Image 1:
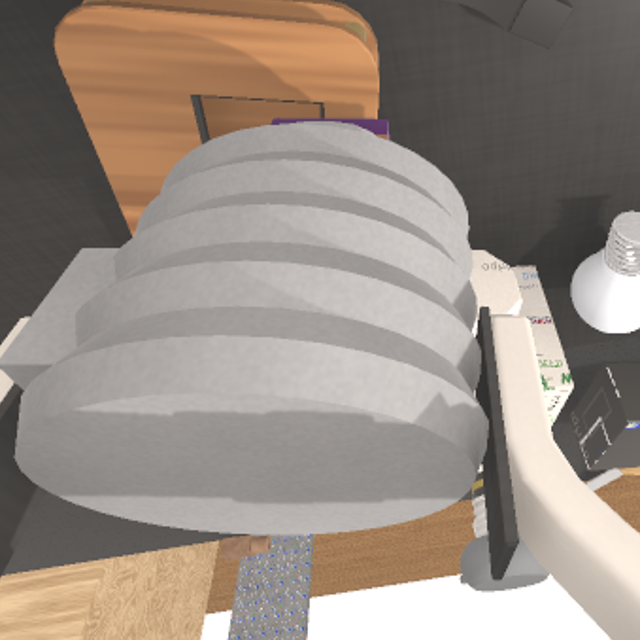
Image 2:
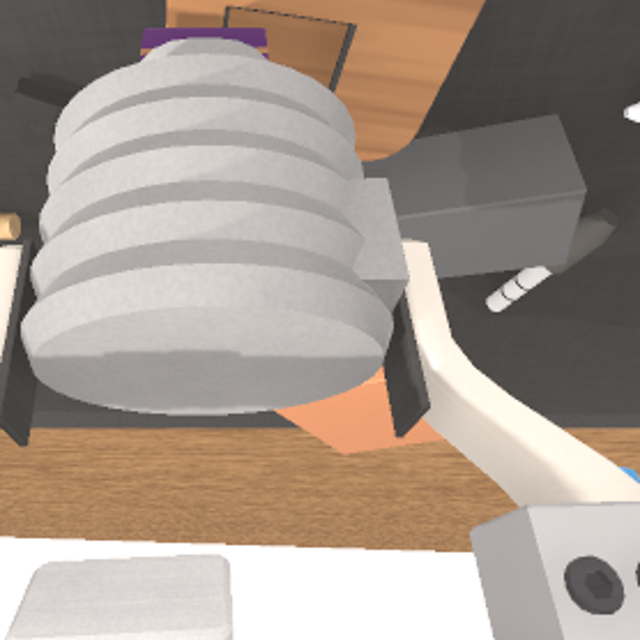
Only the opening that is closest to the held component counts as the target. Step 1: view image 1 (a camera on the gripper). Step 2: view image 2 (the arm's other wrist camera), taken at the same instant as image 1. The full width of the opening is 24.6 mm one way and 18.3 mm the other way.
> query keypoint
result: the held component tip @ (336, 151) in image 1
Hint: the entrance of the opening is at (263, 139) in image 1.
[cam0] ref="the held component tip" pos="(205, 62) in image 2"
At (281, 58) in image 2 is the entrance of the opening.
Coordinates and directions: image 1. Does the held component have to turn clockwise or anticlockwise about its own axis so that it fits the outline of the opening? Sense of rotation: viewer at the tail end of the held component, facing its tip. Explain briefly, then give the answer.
Across its tip, its midline runs from (285, 151) to (387, 152)
Matched to the opening, that would run from (284, 146) to (387, 156)
So it's rolled about 6° anticlockwise
Answer: clockwise
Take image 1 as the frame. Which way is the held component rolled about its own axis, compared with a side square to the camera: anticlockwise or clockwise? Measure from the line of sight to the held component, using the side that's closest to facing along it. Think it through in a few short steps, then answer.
Across its tip, its midline runs from (285, 151) to (387, 152)
Square to the camera, that would run from (284, 138) to (386, 164)
So it's rolled about 17° anticlockwise
Answer: anticlockwise
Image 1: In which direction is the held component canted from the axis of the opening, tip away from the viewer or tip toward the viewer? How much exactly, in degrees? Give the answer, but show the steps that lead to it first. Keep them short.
If it were straight, the held component would be seen about 36° from end-on
It's seen about 35° from end-on
Its tail end leans 36 - 35 = 1° toward the viewer, so its tip points away from the viewer
Answer: away, 1 degree
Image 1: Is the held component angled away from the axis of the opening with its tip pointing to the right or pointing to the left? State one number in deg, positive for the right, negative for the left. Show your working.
Tip at (336, 151)
50 mm back along its center line: (289, 348)
If it were straight, that would be at (321, 354)
The difference has a component of 33.2 px to the left
At about 7.08 px/mm, that's 33.2 / 7.08 = 4.7 mm
Its tail end leans asin(4.7 / 50) = 5° that way, so its tip points to the right
Answer: 5
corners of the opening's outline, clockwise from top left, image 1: (196, 99), (319, 106), (321, 174), (212, 170)
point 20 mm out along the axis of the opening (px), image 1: (248, 199)
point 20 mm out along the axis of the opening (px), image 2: (281, 123)
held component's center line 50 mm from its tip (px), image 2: (207, 267)
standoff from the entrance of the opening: 4.2 mm
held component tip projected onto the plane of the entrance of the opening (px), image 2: (206, 50)
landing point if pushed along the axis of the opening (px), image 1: (337, 140)
